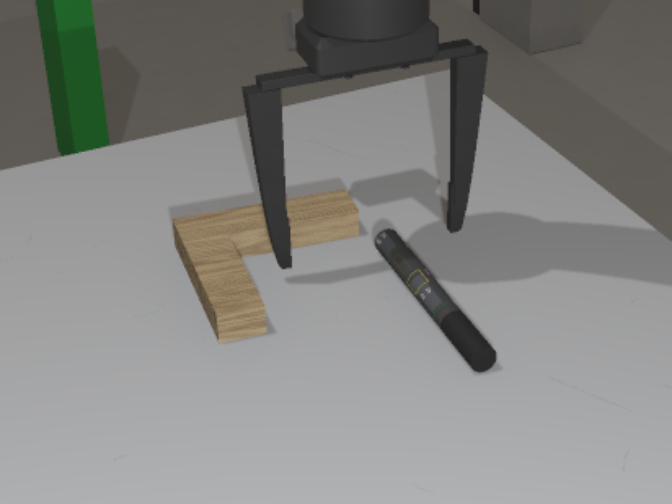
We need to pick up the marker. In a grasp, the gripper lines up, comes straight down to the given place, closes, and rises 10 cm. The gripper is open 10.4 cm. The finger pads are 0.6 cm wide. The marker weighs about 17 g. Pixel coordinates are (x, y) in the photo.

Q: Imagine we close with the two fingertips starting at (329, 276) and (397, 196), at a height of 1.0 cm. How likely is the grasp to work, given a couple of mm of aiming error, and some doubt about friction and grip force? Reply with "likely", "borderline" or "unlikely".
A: unlikely
